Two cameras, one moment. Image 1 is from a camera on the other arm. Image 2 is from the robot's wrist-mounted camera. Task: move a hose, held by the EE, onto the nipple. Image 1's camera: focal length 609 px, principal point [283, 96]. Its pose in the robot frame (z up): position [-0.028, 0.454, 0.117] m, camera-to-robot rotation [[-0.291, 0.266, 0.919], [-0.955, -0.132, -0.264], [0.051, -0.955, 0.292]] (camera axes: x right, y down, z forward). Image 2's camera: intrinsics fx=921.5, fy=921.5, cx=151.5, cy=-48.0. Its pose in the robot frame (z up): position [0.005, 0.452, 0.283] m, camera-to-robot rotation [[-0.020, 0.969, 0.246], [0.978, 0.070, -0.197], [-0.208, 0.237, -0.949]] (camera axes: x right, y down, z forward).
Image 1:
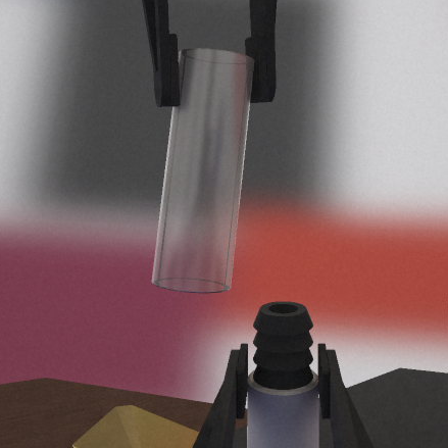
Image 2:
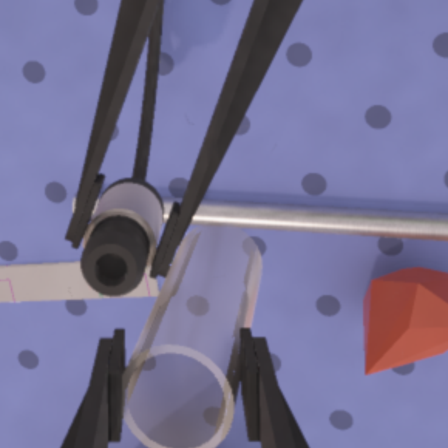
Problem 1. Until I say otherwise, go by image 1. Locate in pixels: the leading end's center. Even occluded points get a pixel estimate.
[191, 285]

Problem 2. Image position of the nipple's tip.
[283, 308]

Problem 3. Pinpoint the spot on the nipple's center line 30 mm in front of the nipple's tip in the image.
[283, 185]

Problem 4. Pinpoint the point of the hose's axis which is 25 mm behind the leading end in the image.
[204, 173]

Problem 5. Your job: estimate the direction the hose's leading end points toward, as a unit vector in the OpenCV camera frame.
[-0.10, 0.99, -0.13]

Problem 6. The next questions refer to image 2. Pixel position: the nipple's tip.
[110, 270]

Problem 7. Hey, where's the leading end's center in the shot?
[219, 263]

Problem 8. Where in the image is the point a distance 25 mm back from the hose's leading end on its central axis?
[202, 318]

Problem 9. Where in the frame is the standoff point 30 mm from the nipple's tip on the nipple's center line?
[91, 325]

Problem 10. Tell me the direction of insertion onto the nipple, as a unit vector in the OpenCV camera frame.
[0.07, 0.00, 1.00]

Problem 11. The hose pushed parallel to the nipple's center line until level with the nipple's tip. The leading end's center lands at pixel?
[219, 248]

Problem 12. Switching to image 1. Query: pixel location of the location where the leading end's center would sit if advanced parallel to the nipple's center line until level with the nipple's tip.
[191, 327]

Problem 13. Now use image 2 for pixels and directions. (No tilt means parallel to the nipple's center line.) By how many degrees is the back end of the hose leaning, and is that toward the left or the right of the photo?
6°, toward the left.

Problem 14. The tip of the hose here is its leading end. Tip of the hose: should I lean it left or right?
Left.

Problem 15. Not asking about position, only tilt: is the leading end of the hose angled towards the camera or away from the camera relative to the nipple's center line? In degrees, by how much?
Towards, 5 degrees

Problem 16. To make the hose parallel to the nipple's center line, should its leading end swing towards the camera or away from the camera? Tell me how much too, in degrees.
Away, 5 degrees

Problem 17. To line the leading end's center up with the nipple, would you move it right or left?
Left

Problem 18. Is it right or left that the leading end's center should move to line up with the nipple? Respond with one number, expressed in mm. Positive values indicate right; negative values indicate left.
-22

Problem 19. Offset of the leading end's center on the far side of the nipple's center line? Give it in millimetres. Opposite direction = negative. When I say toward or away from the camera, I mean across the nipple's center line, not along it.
-9

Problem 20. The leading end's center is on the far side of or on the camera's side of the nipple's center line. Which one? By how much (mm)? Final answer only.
Camera's side, 9 mm
